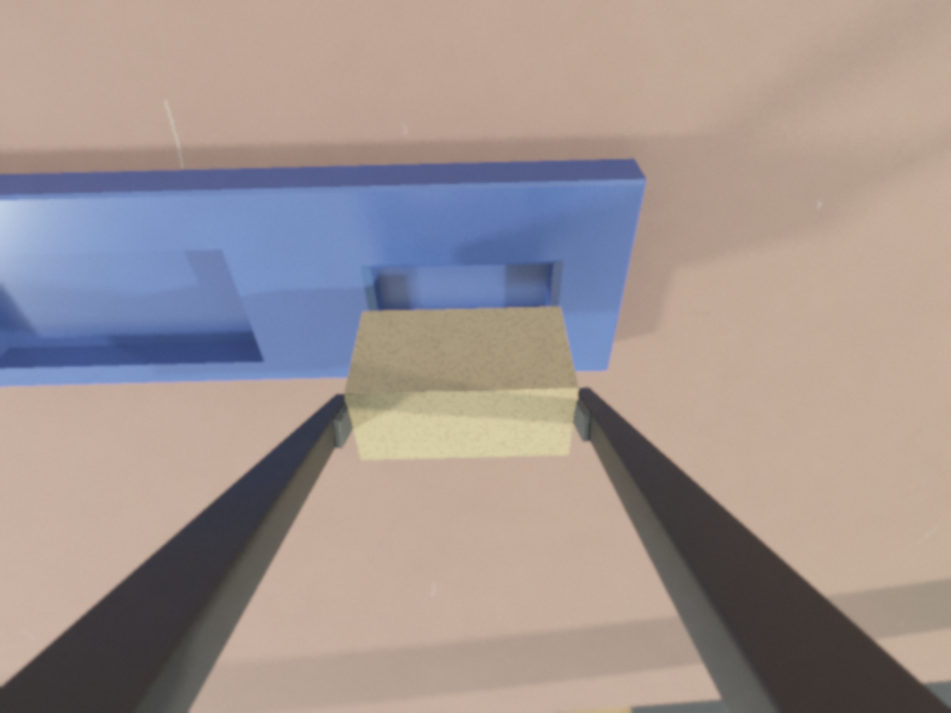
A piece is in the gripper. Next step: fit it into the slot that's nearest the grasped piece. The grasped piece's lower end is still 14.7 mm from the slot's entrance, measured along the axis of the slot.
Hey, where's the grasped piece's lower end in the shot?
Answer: (463, 343)
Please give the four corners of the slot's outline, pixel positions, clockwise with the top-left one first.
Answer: (369, 272), (554, 267), (548, 334), (381, 338)
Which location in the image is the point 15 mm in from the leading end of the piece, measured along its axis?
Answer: (463, 389)
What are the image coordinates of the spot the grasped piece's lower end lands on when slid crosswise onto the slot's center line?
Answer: (463, 343)
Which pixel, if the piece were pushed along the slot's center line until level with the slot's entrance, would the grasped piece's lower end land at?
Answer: (462, 305)
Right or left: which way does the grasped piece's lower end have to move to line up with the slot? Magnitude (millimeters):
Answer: 0.2 mm right
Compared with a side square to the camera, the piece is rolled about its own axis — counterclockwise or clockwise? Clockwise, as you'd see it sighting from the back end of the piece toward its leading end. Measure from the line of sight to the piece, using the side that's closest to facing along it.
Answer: counterclockwise
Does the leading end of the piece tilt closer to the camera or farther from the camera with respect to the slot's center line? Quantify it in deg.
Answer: 0°
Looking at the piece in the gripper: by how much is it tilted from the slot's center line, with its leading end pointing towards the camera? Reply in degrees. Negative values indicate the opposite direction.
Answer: 0
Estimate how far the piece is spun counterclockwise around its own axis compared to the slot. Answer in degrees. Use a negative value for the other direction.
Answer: 0
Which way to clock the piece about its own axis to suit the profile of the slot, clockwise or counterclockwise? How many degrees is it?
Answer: 0°
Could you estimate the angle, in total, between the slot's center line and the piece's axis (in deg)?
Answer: 0
